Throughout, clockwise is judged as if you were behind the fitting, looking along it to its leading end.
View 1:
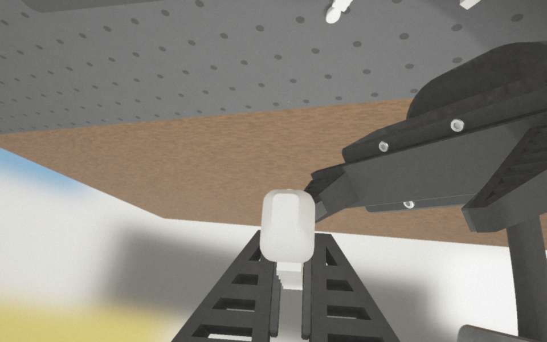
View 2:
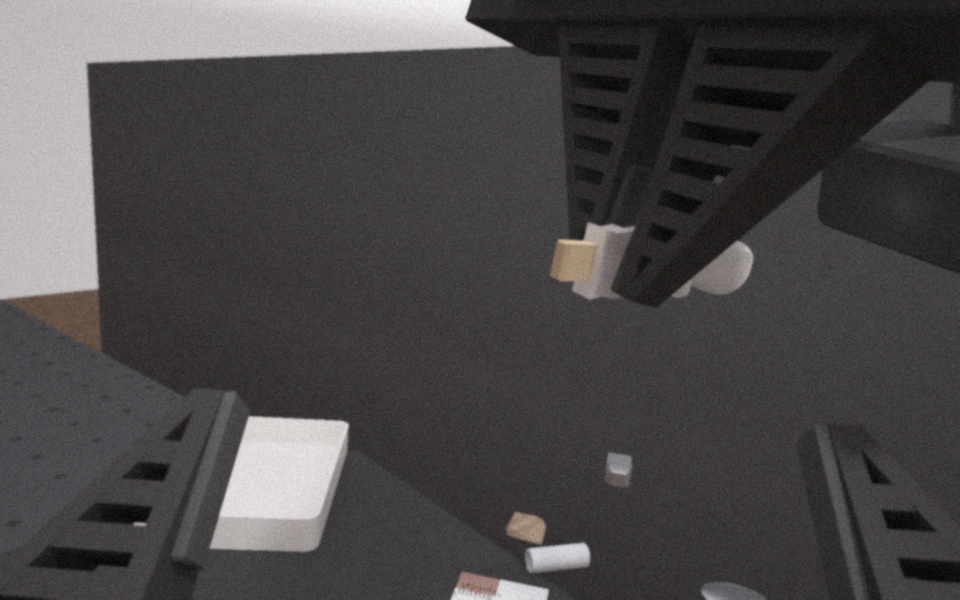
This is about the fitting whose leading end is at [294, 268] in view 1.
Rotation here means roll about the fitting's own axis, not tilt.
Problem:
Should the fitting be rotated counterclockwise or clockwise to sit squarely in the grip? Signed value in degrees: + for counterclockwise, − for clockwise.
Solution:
0
